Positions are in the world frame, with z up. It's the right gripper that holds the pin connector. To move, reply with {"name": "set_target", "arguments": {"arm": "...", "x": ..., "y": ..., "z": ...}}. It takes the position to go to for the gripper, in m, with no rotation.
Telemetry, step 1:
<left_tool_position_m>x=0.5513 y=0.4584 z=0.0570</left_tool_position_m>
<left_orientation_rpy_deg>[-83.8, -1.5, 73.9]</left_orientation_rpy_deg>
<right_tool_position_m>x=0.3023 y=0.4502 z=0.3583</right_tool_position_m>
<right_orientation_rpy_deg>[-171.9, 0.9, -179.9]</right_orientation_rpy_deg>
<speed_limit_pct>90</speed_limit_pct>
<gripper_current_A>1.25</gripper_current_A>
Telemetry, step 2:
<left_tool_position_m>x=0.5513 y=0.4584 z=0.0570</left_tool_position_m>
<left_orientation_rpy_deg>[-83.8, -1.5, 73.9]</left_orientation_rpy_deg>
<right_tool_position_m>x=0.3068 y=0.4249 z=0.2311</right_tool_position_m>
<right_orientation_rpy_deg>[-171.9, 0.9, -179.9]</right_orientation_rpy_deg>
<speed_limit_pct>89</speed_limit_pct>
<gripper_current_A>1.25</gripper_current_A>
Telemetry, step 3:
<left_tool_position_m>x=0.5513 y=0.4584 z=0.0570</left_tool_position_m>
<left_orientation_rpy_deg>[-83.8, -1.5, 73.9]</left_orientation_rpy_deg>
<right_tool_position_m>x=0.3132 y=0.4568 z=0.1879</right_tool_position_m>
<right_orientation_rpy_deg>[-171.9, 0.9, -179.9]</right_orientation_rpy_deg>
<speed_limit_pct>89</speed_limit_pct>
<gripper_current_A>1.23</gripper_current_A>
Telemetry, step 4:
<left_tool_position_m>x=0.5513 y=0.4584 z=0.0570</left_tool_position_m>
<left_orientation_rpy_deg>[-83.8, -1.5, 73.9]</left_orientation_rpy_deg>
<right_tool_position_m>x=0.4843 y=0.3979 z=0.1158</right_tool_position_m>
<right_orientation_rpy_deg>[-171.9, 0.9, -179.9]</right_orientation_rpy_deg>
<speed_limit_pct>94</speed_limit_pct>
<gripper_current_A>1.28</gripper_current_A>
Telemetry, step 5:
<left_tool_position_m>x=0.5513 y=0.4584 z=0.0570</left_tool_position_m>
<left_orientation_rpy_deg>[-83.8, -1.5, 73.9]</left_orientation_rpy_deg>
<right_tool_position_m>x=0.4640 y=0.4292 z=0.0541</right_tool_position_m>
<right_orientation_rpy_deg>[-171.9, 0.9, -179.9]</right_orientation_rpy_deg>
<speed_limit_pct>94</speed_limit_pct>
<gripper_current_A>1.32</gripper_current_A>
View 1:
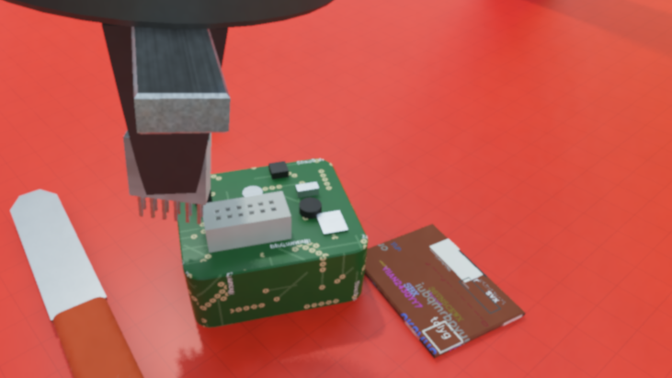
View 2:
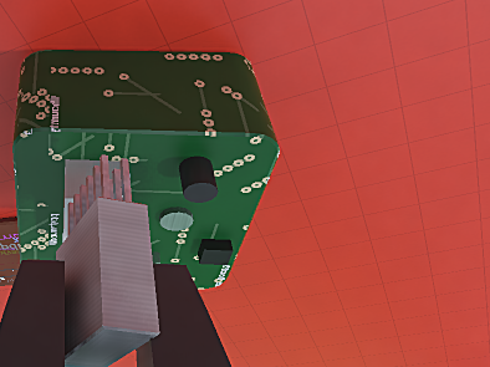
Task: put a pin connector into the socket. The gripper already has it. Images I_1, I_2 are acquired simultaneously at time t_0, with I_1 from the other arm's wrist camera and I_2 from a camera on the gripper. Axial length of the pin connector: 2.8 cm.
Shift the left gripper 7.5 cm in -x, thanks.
{"name": "set_target", "arguments": {"arm": "left", "x": 0.4763, "y": 0.4584, "z": 0.0570}}

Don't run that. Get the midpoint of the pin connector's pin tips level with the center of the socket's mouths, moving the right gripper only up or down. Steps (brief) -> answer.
Now at x=0.4640 y=0.4292 z=0.0541
Move by x=0.0000 y=0.0000 z=-0.0032
x: 0.4640 + 0.0000 = 0.4640
y: 0.4292 + 0.0000 = 0.4292
z: 0.0541 - 0.0032 = 0.0509
=> {"name": "set_target", "arguments": {"arm": "right", "x": 0.4640, "y": 0.4292, "z": 0.0509}}

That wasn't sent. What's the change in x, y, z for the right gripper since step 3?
x=0.1508 y=-0.0276 z=-0.1338
